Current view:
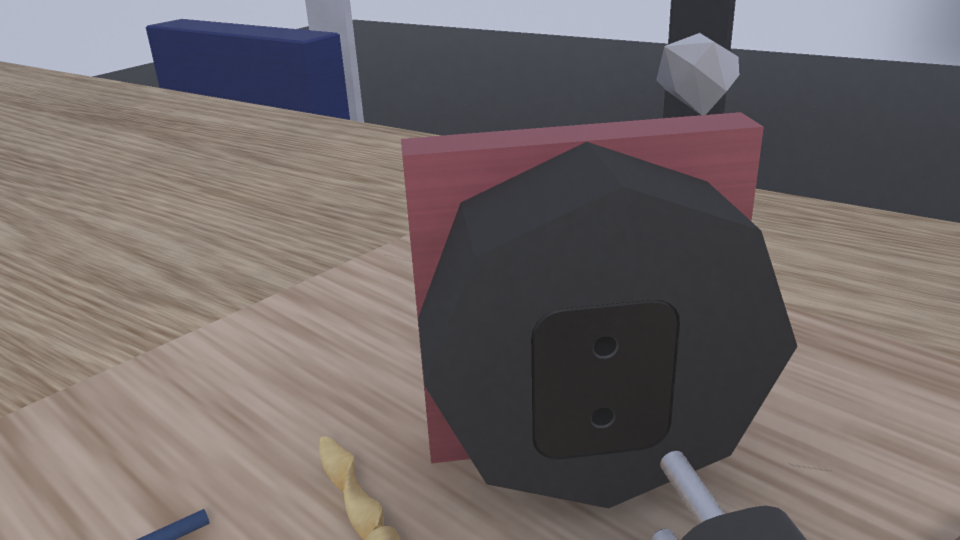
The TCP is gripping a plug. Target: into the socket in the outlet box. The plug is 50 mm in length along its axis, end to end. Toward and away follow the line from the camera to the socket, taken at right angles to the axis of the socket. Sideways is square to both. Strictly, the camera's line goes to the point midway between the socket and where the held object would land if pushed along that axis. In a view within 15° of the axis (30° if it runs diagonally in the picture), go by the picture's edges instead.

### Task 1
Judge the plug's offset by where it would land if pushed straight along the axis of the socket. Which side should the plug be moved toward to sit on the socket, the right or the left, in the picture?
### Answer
left

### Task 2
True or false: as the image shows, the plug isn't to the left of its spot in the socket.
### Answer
True

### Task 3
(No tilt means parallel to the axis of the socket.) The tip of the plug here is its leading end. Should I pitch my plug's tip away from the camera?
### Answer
Yes.

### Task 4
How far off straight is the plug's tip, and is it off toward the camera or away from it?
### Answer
6°, toward the camera

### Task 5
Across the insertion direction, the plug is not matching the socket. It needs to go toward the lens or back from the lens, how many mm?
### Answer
Back from the lens, 1.5 mm.

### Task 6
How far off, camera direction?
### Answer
1.5 mm too close to the camera.

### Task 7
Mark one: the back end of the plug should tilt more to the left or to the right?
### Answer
left
